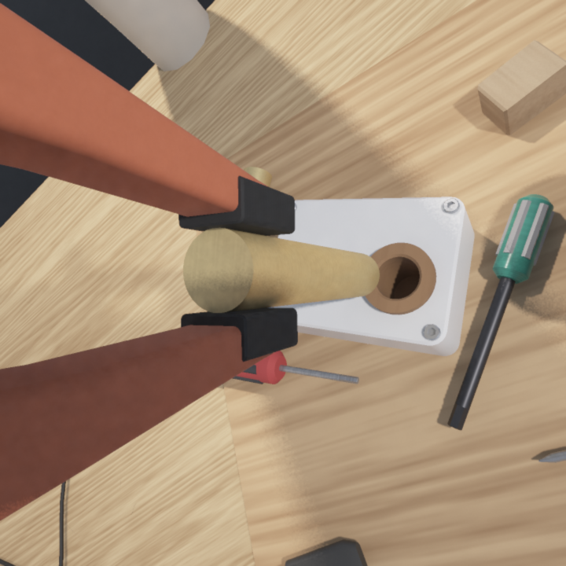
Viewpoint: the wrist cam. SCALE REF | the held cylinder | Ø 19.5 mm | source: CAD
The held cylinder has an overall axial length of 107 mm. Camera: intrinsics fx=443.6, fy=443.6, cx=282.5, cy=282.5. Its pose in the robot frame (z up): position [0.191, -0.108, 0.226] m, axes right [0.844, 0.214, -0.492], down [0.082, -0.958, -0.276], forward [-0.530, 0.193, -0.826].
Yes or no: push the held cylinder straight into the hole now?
No. Swing the held cylinder's top 16.8 degrees toward the top of the picture, pivoting on its tip. Move the held cylinder 14 mm right. Then guide it straight in.

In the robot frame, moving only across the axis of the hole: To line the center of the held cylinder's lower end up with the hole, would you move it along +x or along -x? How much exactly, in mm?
14 mm +x

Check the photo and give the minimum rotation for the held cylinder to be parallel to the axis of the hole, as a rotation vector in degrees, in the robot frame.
[-16, -5, 0]

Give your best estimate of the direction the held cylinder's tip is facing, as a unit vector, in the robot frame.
[-0.09, 0.27, -0.96]

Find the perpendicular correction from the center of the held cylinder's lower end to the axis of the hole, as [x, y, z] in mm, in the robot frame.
[13.8, 3.4, 0.0]
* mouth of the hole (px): (396, 277)
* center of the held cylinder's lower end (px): (357, 274)
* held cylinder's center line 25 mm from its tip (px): (338, 274)
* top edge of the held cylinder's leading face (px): (354, 253)
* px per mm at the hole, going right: 2.2
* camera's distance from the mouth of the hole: 20.6 cm
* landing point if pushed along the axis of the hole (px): (366, 281)
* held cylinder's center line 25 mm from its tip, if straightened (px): (335, 256)
